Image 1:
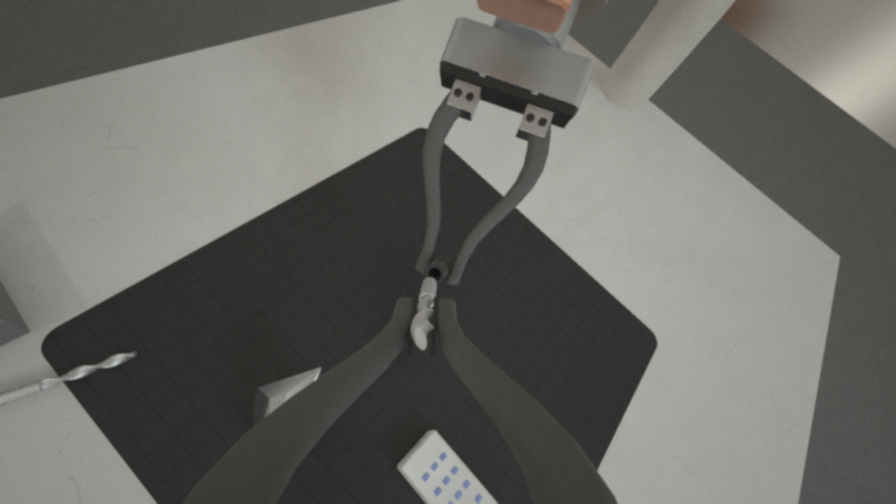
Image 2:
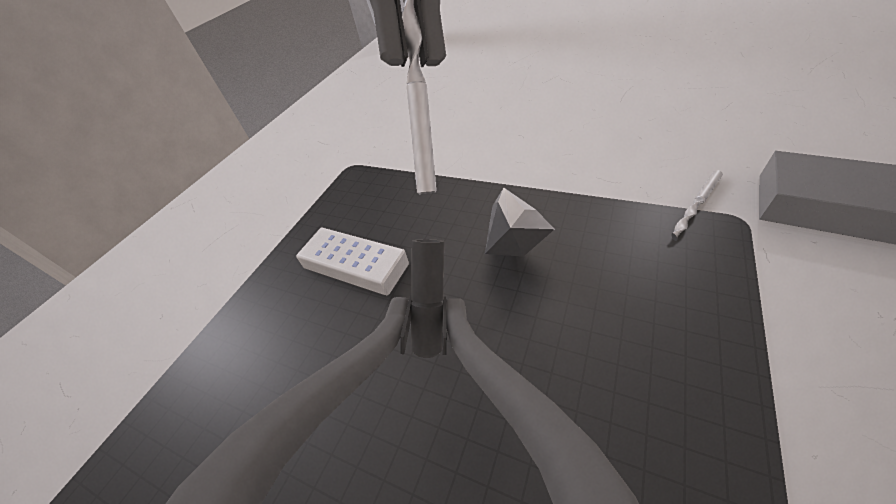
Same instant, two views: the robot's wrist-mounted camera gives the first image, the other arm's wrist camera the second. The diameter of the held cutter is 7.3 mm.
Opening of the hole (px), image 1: (434, 274)
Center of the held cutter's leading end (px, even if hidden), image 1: (429, 283)
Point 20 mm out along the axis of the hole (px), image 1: (428, 280)
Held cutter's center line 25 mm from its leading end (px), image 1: (427, 294)
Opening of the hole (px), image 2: (428, 240)
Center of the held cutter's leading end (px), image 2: (427, 193)
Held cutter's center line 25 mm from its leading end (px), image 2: (420, 123)
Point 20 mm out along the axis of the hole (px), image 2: (428, 186)
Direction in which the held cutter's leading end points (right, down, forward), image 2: [0.09, 0.98, 0.18]
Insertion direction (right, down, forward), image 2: [-0.02, 0.99, 0.15]
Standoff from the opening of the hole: 17 mm
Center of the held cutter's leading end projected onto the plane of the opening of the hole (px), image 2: (426, 240)
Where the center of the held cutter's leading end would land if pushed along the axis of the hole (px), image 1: (434, 278)

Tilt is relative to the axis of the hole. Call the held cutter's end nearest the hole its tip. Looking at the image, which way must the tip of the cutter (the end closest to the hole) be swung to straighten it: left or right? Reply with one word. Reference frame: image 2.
left

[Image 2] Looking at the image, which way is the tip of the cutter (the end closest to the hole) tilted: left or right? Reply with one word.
right

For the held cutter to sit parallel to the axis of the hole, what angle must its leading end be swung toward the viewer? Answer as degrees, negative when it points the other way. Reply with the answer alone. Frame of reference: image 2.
2

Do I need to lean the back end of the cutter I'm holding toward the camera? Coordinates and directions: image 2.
No.

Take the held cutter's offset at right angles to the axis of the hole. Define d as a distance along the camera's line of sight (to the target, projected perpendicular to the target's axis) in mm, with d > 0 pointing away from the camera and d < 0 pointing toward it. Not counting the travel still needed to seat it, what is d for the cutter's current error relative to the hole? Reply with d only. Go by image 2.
2

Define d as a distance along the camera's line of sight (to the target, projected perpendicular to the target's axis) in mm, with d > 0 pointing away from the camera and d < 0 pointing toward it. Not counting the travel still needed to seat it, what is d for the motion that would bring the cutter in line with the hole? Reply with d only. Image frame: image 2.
-2

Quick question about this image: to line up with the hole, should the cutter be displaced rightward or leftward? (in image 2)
It should be displaced rightward.

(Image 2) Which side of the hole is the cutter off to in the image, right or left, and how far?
Left, 1 mm

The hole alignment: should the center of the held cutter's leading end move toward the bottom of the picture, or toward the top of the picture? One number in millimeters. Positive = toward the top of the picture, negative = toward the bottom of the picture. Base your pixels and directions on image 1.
2

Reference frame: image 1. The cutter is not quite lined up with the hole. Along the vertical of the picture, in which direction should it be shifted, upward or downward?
Upward
